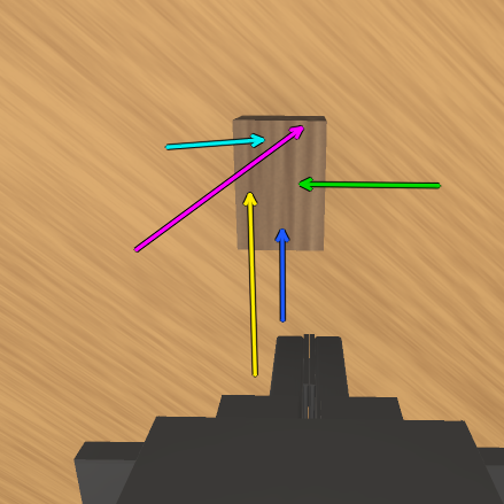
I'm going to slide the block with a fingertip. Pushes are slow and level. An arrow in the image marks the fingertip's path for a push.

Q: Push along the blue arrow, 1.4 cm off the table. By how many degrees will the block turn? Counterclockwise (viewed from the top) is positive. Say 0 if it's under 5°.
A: 0
